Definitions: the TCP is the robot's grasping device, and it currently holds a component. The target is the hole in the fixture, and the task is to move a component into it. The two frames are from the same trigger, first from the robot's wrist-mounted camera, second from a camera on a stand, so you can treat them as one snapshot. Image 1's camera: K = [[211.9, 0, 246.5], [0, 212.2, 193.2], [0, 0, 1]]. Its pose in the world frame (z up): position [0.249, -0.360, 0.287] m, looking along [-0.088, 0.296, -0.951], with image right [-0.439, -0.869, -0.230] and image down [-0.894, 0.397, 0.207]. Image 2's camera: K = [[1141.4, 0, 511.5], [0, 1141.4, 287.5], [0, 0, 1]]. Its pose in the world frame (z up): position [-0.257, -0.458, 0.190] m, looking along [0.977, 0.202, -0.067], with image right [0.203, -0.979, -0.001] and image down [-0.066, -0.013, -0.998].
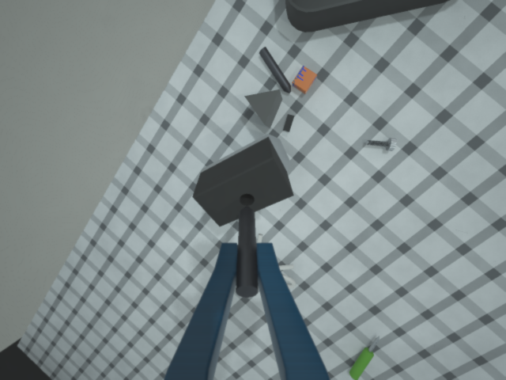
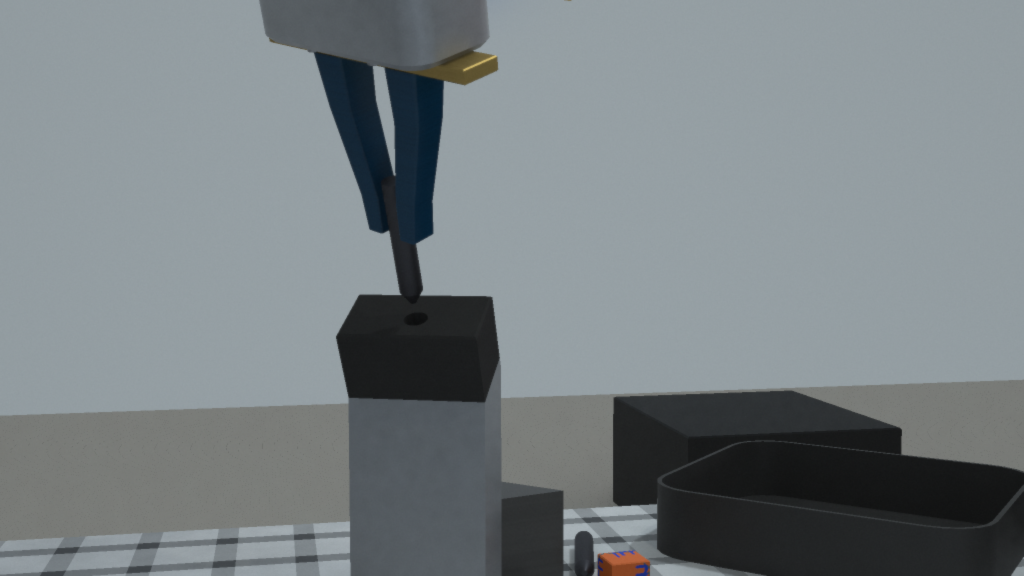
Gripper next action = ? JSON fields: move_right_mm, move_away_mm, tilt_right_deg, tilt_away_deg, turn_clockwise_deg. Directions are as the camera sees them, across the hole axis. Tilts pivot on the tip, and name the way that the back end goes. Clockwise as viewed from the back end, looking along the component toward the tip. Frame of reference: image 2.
{"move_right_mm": -0.1, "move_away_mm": 0.0, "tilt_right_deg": 0, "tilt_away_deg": 0, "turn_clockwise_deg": 0}
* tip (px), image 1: [247, 207]
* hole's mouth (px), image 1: [246, 199]
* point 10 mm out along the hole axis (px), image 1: [246, 208]
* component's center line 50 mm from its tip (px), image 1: [247, 273]
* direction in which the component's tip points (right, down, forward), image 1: [0.00, -0.60, 0.80]
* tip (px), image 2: [413, 302]
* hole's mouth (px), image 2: [415, 318]
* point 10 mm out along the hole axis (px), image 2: [412, 299]
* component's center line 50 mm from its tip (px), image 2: [396, 201]
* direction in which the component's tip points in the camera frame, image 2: [0.10, 0.85, 0.51]
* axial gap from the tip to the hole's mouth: 0.009 m
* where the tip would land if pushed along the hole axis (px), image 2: [416, 318]
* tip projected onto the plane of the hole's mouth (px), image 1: [247, 199]
